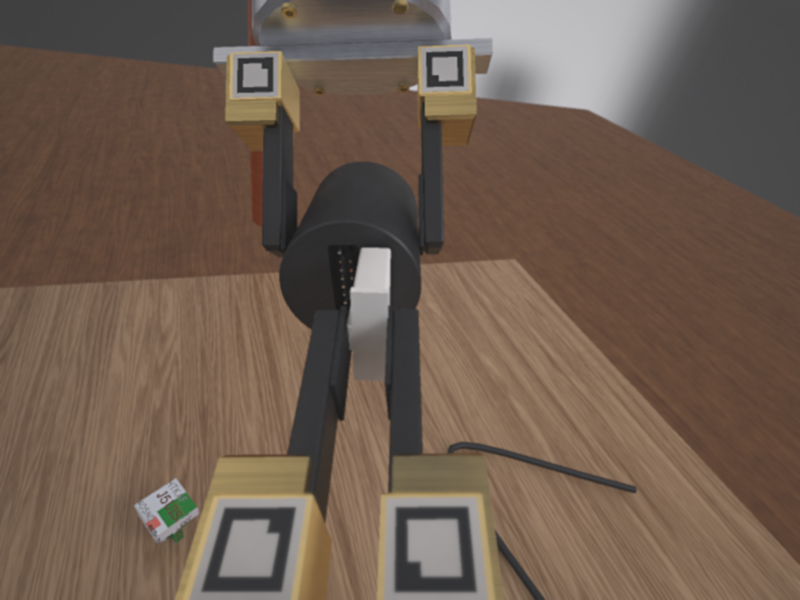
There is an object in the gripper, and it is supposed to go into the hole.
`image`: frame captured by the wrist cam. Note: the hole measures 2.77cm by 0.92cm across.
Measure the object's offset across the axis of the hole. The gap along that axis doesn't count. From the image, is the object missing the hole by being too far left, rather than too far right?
No
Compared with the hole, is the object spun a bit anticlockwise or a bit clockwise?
clockwise
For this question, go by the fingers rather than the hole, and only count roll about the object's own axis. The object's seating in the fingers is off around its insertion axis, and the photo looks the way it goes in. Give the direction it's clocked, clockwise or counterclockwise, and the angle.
clockwise, 3°
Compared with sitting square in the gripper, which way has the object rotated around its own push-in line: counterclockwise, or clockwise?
It has rotated clockwise, by 3 degrees.
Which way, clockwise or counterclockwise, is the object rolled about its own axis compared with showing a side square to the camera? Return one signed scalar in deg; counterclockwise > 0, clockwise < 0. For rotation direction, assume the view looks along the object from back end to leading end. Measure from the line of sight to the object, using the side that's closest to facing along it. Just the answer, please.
6
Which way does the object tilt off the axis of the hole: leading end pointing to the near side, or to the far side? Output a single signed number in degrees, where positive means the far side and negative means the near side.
0
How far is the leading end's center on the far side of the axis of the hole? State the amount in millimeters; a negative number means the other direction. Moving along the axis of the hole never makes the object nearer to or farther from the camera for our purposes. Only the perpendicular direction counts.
-3
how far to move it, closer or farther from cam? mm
farther, 3 mm
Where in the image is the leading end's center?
(375, 287)
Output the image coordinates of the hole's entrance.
(347, 285)
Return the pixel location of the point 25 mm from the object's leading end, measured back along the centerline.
(369, 339)
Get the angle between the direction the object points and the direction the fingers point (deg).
11°
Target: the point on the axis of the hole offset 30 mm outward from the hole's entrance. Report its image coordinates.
(333, 347)
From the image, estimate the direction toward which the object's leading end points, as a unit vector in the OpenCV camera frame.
[0.01, -0.55, 0.84]
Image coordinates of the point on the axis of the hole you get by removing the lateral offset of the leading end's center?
(346, 289)
